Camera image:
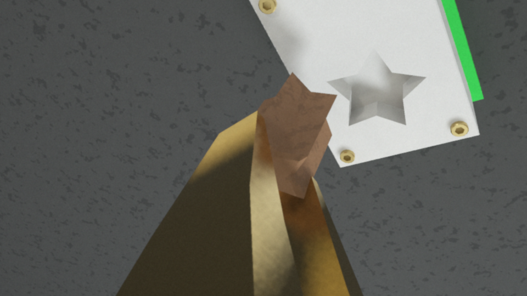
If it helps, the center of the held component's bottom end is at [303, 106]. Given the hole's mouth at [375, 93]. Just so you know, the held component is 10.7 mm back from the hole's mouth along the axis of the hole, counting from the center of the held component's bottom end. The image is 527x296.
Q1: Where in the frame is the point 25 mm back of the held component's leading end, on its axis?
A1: [279, 149]
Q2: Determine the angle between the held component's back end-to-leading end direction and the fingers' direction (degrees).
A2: 20.6°
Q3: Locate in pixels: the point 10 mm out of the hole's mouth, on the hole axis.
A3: [374, 108]
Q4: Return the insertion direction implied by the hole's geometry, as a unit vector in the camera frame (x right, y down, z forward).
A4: [0.24, -0.62, 0.75]
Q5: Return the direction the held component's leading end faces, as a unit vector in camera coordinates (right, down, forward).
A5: [0.37, -0.59, 0.72]
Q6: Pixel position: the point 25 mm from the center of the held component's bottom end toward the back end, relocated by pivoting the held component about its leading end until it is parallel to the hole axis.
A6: [289, 152]
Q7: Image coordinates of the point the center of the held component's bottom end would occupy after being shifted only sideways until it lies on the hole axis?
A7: [373, 110]
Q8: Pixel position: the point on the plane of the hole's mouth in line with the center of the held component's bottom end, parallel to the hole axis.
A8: [308, 90]
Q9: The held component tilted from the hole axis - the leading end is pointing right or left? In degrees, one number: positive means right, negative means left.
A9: +7.8
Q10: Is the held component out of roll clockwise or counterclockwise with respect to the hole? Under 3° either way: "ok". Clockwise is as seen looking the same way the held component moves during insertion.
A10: counterclockwise
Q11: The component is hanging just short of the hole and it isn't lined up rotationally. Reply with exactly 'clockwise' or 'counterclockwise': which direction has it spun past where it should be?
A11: counterclockwise
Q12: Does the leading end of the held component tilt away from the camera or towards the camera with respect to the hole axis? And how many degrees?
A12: away, 0.2°
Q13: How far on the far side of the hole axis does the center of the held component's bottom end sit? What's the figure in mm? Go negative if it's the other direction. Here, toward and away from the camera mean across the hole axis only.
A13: +3.7
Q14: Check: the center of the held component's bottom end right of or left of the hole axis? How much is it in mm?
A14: left, 23.4 mm
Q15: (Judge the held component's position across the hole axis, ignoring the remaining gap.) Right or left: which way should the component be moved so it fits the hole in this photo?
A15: right
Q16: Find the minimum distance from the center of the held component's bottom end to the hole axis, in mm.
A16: 23.7 mm
